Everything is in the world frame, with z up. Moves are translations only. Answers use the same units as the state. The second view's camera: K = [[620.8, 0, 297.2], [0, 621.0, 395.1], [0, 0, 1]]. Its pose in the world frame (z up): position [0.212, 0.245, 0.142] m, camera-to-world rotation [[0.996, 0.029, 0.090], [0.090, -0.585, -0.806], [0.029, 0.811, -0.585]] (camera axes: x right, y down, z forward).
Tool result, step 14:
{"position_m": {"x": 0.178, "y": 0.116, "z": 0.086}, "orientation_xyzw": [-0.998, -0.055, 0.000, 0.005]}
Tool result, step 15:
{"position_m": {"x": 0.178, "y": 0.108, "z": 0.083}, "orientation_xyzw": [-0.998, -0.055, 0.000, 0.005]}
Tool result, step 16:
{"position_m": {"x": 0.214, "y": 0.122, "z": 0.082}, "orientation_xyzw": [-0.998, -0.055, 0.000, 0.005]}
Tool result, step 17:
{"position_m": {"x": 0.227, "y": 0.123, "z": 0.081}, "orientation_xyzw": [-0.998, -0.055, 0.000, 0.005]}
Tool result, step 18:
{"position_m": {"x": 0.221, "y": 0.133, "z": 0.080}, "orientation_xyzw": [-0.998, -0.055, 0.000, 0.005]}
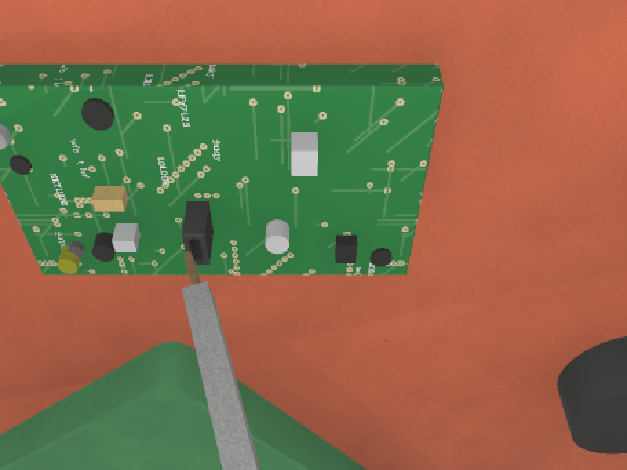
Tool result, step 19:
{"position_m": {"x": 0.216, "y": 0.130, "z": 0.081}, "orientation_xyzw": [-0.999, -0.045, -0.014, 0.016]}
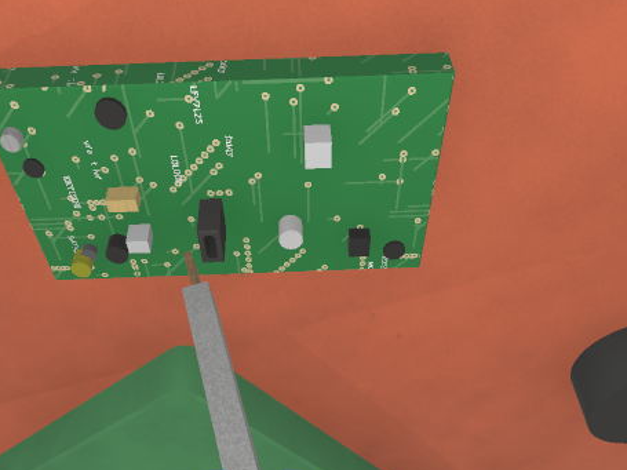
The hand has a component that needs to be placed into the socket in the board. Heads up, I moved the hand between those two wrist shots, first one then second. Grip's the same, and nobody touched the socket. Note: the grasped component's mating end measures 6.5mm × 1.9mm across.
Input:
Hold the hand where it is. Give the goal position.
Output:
{"x": 0.216, "y": 0.130, "z": 0.081}
